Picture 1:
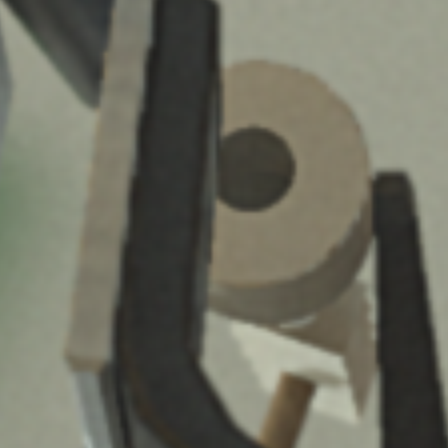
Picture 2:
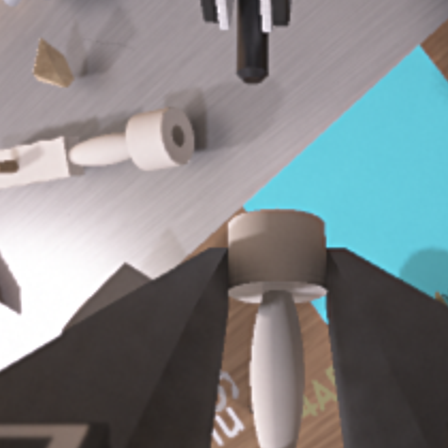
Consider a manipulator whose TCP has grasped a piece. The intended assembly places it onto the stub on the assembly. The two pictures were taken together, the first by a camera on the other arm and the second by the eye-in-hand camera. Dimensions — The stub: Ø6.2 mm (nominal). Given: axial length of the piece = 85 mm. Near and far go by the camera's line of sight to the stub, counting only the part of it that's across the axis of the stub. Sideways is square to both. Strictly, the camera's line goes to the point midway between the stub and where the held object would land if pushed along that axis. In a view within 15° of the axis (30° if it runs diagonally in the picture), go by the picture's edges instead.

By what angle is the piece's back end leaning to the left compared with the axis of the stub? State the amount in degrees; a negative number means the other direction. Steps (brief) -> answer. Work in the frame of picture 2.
Leading end at [277, 224]
30 mm back along its center line: [277, 389]
If it were straight, that would be at [277, 390]
The difference has a component of 0.7 px to the right
At about 5.75 px/mm, that's 0.7 / 5.75 = 0.1 mm
Its back end leans asin(0.1 / 30) = 0° that way
Answer: 0
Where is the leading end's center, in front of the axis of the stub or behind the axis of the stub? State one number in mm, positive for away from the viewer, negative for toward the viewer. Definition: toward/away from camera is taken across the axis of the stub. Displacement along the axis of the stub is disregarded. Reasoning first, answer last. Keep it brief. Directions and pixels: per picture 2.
Picture 2: leading end at [277, 224], stub at [252, 80]
Picture 1: leading end at [251, 168], stub at [124, 69]
Let g be the gap along the axis, d the offset away from picture 2's camera, and s the offset to the right in picture 2
s ≈ 4.6 mm
In picture 2 it looks 25.3 mm out along the axis: 0.92 g + 0.39 d - 0.01 s = 25.3
In picture 1 it looks 11.3 mm out along the axis: 0.33 g - 0.8 d + 0.5 s = 11.3
Solving: g = 27.5 mm, d = 0.1 mm
Answer: 0.1
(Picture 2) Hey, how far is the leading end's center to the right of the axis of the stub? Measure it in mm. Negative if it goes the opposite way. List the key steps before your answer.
Leading end at [277, 224], stub at [252, 80]
Gap along the axis ≈ 27.5 mm
Pushed straight on, it lands at [277, 80]
Its miss has a component of 24.6 px to the right
Scale that way ≈ 5.35 px/mm
Offset = 24.6 / 5.35 = 4.6 mm
Answer: 4.6
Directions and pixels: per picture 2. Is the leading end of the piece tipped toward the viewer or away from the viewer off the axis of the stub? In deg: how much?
5° away
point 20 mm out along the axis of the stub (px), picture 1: [175, 149]
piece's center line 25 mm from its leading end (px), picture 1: [280, 255]
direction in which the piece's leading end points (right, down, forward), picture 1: [-0.10, -0.44, -0.89]
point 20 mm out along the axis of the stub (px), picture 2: [251, 184]
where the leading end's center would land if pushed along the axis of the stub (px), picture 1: [203, 64]
